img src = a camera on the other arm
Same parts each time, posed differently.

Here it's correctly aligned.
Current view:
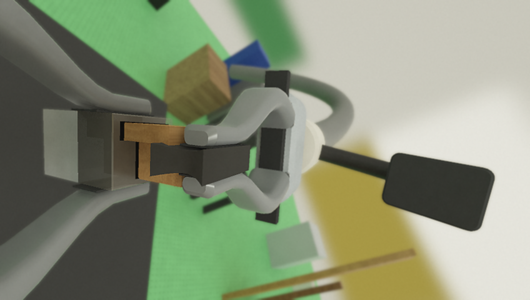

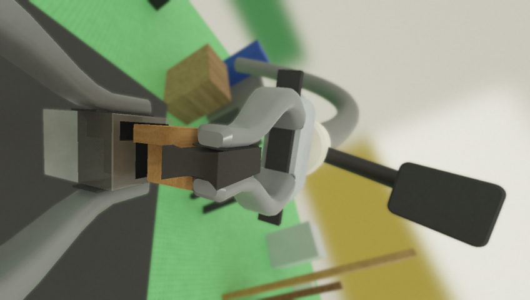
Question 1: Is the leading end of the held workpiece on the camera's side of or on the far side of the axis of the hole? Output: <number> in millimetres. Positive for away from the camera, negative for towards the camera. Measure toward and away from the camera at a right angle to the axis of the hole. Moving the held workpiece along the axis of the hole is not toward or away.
-0.3
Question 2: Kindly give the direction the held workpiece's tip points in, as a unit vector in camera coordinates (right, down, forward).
[-0.93, -0.10, 0.36]
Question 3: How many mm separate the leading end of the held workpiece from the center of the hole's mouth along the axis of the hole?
6.3 mm

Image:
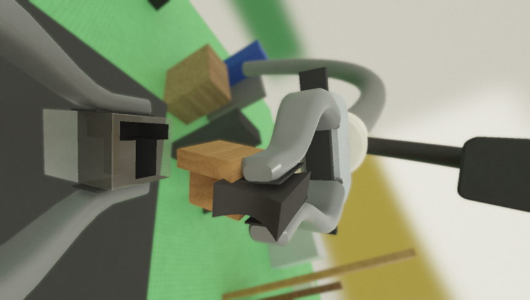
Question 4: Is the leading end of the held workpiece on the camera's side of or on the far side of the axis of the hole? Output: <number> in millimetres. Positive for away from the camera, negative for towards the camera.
2.1
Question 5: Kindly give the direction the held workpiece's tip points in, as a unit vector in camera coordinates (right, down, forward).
[-0.90, -0.19, 0.39]
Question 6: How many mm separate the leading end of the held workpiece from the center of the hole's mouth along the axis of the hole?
26.2 mm

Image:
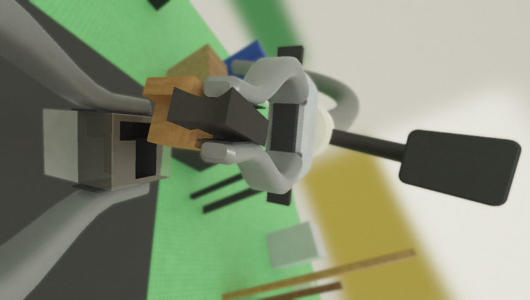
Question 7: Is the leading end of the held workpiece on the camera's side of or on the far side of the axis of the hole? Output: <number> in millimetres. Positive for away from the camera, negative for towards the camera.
-1.2
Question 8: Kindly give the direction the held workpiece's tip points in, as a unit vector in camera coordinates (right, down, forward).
[-0.93, -0.10, 0.36]
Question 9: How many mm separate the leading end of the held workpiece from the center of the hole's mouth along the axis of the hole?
8.3 mm
